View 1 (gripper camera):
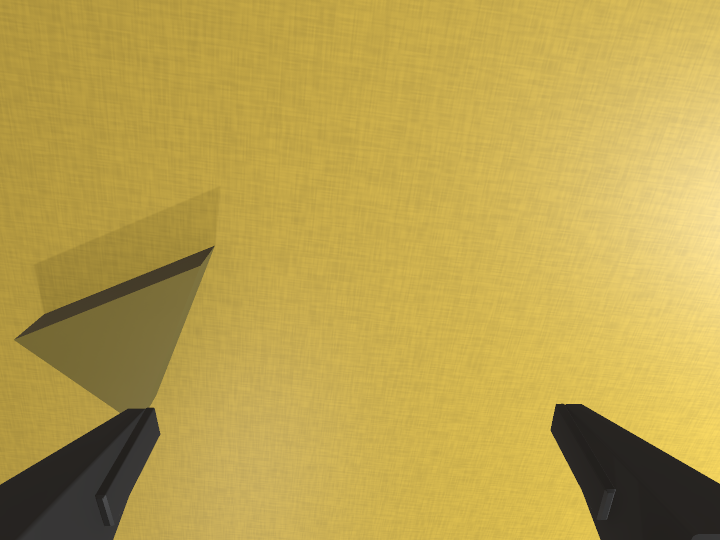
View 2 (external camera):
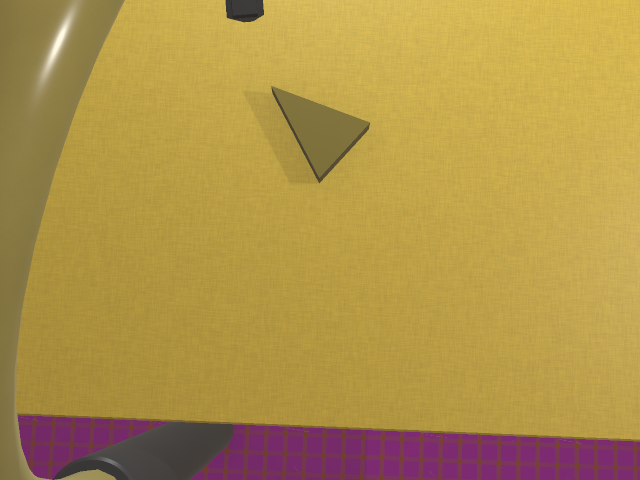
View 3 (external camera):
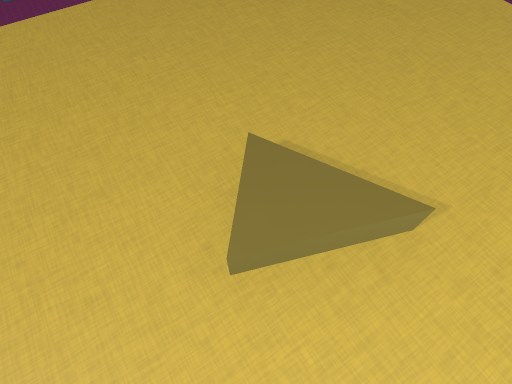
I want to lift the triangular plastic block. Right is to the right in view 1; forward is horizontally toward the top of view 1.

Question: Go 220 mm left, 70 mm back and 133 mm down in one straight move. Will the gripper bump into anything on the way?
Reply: Yes
